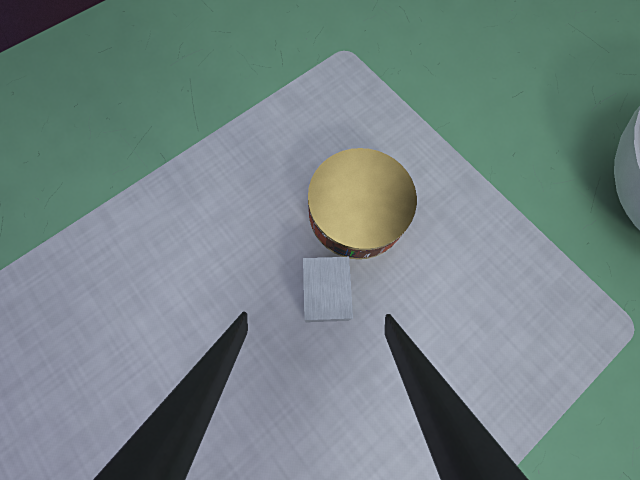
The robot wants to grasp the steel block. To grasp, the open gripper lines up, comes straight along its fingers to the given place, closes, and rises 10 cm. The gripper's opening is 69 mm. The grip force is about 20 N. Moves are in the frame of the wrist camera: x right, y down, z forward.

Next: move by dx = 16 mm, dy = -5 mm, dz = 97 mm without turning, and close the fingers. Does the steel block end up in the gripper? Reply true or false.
true

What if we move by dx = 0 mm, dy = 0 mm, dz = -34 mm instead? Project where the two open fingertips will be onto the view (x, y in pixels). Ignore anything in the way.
(229, 342) and (401, 344)

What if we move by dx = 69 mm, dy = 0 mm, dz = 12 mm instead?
(380, 316) and (508, 318)

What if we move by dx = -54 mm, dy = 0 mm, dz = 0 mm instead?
(140, 321) and (277, 323)

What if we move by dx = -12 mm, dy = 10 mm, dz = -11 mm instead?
(216, 348) and (363, 350)

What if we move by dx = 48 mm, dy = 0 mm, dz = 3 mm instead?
(343, 320) and (477, 322)

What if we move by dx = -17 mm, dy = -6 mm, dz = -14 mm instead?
(204, 316) and (354, 318)

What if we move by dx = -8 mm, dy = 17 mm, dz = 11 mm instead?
(237, 349) and (366, 350)

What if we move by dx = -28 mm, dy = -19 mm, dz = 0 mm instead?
(192, 283) and (329, 285)
